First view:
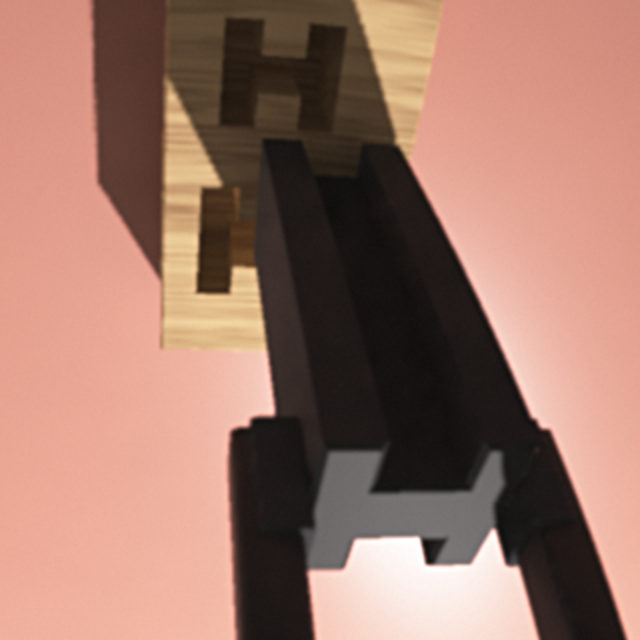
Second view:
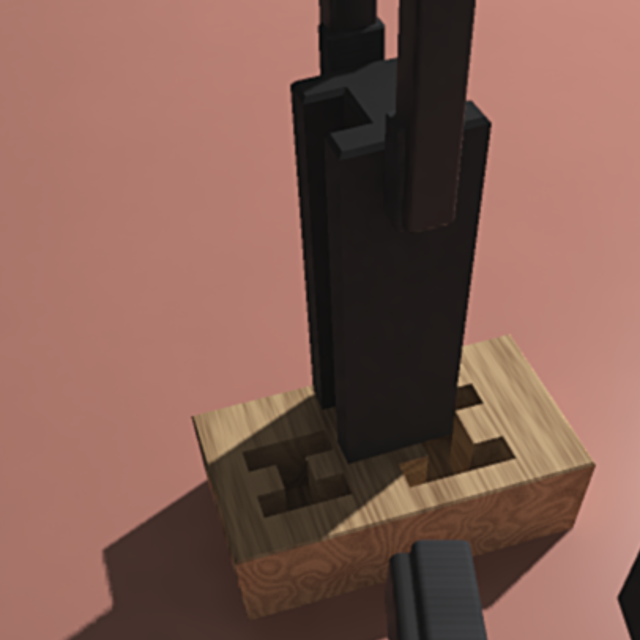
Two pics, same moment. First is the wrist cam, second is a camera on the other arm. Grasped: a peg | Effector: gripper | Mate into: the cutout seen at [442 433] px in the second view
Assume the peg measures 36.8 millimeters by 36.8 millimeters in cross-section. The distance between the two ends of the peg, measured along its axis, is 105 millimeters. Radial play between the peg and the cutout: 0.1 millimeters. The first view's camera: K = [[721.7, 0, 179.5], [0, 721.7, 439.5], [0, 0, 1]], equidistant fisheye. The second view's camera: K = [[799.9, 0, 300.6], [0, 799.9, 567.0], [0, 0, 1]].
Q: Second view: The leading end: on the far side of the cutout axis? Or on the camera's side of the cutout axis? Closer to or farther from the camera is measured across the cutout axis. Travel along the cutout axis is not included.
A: far side
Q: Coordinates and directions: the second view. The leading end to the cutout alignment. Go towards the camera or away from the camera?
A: towards
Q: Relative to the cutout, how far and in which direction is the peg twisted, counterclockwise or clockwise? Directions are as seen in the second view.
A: It's twisted 1.6° counterclockwise.
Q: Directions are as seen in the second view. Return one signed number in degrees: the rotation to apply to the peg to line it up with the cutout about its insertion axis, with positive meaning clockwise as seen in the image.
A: 1.6
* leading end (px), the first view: (323, 198)
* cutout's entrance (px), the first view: (262, 245)
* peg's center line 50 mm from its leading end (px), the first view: (357, 310)
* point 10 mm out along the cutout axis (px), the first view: (265, 265)
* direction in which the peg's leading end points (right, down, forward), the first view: [0.00, -0.75, 0.66]
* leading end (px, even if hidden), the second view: (380, 414)
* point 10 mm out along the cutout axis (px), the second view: (444, 412)
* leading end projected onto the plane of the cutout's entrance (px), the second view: (380, 414)
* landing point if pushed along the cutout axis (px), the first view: (323, 198)
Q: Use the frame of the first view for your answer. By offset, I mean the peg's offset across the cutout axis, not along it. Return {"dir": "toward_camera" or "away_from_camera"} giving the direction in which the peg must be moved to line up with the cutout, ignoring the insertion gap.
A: {"dir": "away_from_camera"}
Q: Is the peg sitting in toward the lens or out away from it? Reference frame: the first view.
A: in
